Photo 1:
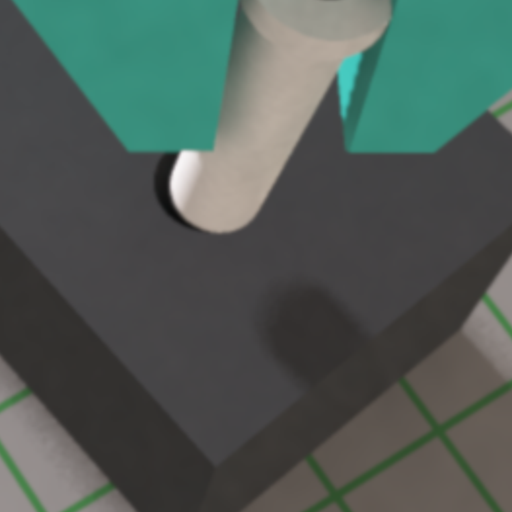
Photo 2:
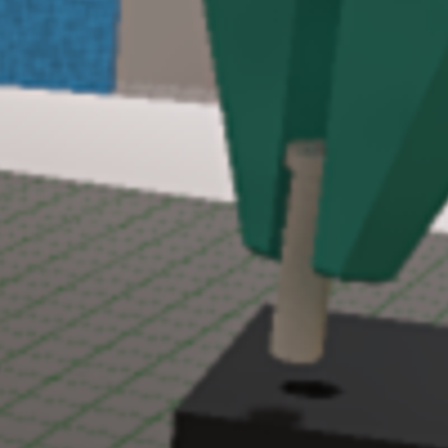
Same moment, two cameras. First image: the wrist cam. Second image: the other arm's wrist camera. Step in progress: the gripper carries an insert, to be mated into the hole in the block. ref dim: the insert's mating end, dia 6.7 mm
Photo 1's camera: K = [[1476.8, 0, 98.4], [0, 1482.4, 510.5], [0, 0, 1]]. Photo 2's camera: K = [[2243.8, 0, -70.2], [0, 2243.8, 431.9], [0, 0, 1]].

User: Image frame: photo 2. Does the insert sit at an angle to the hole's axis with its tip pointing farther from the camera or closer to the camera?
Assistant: farther
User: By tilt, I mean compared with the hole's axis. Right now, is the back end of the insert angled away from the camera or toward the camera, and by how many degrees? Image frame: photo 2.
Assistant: Toward the camera, 6.0 degrees
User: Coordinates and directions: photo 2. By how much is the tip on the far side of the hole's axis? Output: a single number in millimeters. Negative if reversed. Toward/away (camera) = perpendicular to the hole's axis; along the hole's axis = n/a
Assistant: -2.3
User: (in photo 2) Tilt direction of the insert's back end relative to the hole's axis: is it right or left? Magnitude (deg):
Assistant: right, 2.2°
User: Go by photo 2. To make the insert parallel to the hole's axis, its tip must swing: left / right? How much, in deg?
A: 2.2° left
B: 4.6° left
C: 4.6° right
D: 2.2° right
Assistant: D
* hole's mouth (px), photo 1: [206, 183]
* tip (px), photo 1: [216, 189]
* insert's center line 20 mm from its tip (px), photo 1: [289, 40]
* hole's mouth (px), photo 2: [310, 389]
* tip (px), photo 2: [295, 352]
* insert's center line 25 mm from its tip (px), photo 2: [320, 170]
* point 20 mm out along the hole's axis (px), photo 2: [325, 242]
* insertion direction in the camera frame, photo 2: [-0.04, 0.95, 0.31]
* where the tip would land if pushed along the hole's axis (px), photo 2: [291, 392]
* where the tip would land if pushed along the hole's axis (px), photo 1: [208, 223]
